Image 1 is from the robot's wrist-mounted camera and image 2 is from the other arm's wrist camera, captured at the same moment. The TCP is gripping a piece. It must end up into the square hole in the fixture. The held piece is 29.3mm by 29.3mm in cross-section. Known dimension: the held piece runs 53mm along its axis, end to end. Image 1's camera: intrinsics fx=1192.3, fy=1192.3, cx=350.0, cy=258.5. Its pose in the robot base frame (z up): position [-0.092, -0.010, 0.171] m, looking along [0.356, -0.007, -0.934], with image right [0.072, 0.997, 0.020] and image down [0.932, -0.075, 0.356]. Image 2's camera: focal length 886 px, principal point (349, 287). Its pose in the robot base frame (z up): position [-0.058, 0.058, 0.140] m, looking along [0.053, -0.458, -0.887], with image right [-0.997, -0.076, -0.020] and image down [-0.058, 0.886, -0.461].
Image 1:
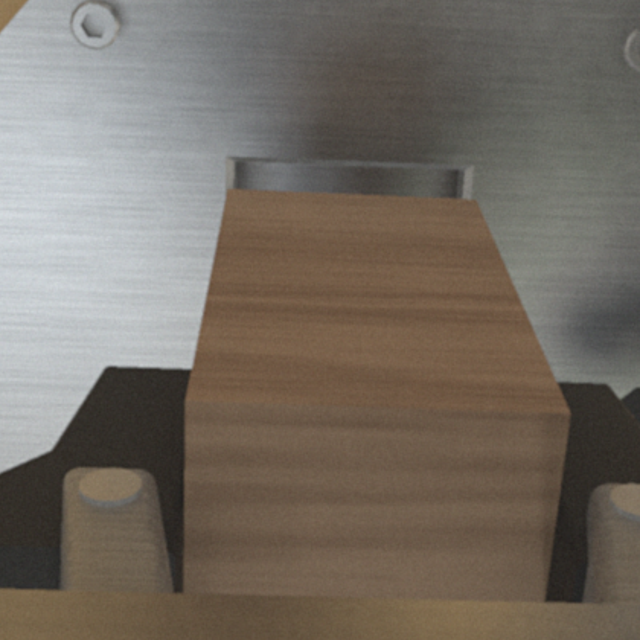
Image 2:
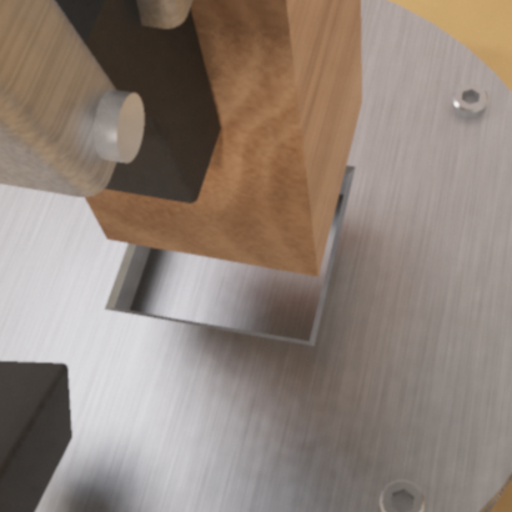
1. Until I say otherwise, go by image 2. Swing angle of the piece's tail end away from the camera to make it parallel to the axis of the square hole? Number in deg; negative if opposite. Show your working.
If it were straight, the piece would be seen about 36° from end-on
It's seen about 35° from end-on
Its tail end leans 36 - 35 = 1° towards the camera, so its tip points away from the camera
Answer: 1

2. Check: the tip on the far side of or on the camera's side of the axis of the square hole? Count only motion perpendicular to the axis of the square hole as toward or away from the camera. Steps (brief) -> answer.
Image 2: tip at (239, 167), square hole at (235, 235)
Image 1: tip at (345, 308), square hole at (344, 276)
Let g be the gap along the axis, d the offset away from image 2's camera, and s the offset to the right in image 2
s ≈ 3.0 mm
In image 2 it looks 9.0 mm out along the axis: 0.53 g + 0.85 d - 0.02 s = 9.0
In image 1 it looks -0.1 mm across the axis (right is positive): -0.93 d - 0.36 s = -0.1
Solving: g = 18.8 mm, d = -1.1 mm
Answer: camera's side
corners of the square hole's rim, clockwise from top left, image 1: (233, 163), (465, 172), (448, 380), (230, 373)
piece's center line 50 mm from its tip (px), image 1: (365, 546)
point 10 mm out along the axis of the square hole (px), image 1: (345, 304)
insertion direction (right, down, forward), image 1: [-0.02, -0.36, 0.93]
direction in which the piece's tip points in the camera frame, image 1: [-0.04, -0.35, 0.93]
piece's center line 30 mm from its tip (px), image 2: (203, 14)
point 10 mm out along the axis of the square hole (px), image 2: (226, 201)
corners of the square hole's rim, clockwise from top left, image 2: (169, 143), (348, 170), (309, 338), (112, 304)
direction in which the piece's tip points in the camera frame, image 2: [0.02, 0.44, 0.90]
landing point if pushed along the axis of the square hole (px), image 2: (255, 236)
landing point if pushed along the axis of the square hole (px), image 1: (343, 254)

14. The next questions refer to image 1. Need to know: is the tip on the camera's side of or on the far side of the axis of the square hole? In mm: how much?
camera's side, 3.2 mm

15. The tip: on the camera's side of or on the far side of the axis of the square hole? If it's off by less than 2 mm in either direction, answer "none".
camera's side
